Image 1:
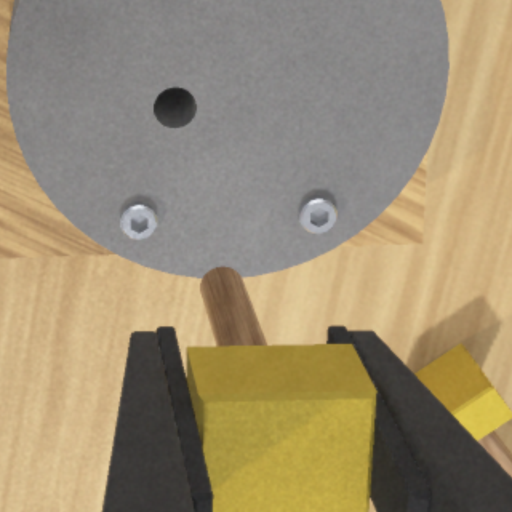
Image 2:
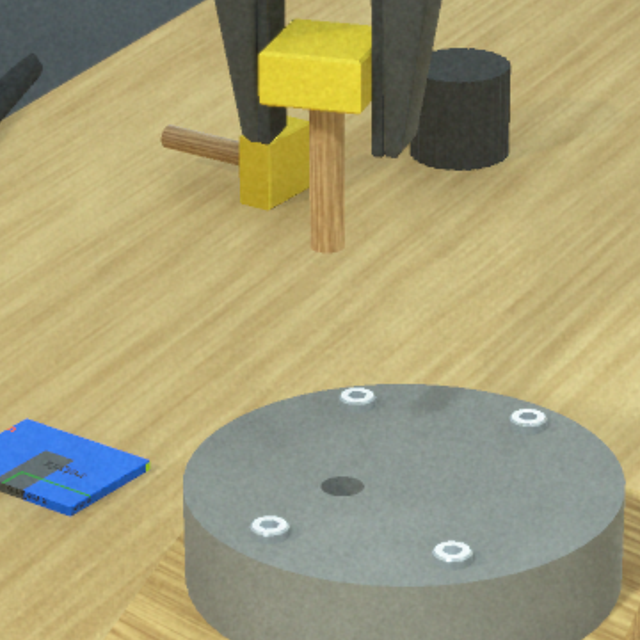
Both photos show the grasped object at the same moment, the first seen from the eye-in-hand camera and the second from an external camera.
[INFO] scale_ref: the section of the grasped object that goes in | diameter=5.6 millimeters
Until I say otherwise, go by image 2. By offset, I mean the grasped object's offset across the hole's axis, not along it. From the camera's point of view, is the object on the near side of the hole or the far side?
The near side.
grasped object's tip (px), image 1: (221, 286)
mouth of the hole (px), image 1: (175, 107)
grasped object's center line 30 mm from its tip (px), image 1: (273, 439)
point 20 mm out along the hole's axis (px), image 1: (191, 152)
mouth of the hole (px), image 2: (342, 486)
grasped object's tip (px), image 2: (327, 246)
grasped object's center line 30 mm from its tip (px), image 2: (326, 70)
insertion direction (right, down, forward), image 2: [0.04, 0.90, 0.44]
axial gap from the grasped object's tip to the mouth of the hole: 47.0 mm
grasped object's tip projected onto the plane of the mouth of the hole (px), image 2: (329, 505)
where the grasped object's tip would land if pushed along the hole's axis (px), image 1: (174, 148)
